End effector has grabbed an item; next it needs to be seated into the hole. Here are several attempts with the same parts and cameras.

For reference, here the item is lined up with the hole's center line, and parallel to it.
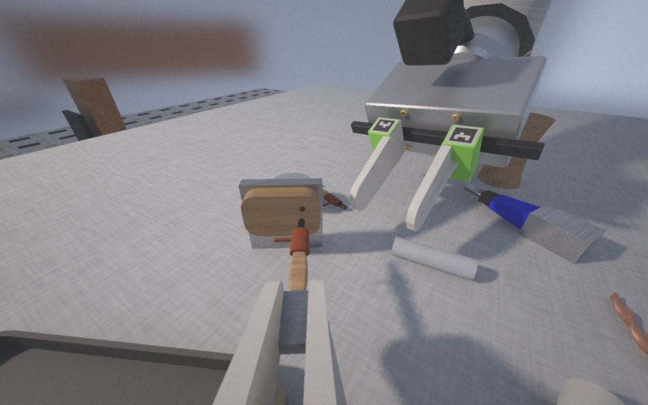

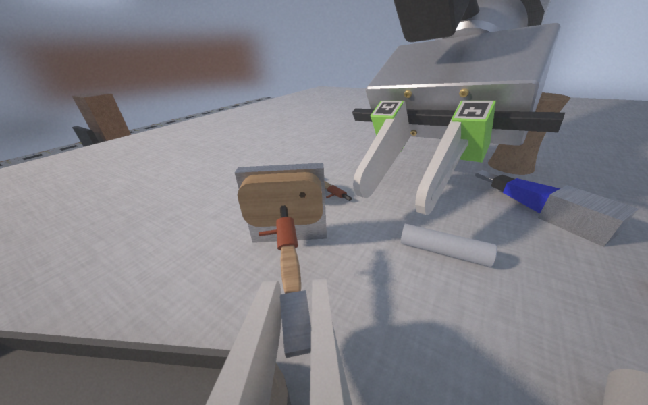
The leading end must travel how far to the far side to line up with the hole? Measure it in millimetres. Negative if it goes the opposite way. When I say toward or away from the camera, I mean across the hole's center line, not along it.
-3.3

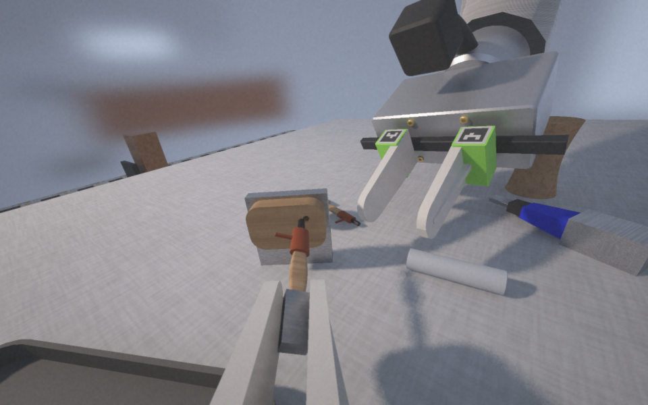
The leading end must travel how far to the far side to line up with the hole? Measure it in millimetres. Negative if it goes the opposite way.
+1.5

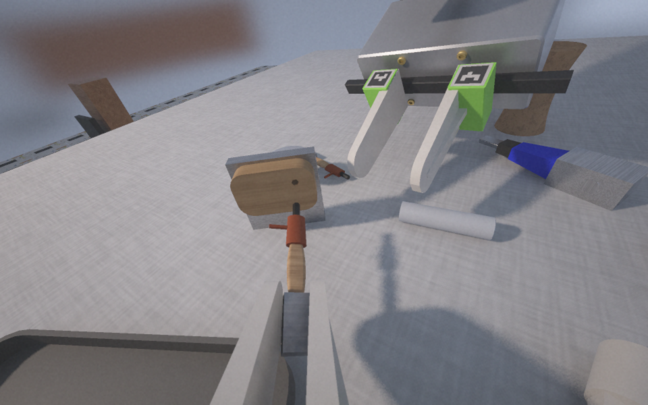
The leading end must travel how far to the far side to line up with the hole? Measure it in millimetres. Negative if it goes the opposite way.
-5.1

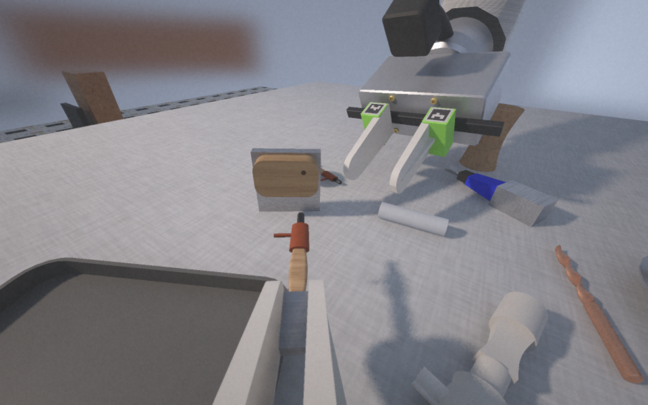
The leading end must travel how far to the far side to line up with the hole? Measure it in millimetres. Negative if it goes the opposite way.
-0.1
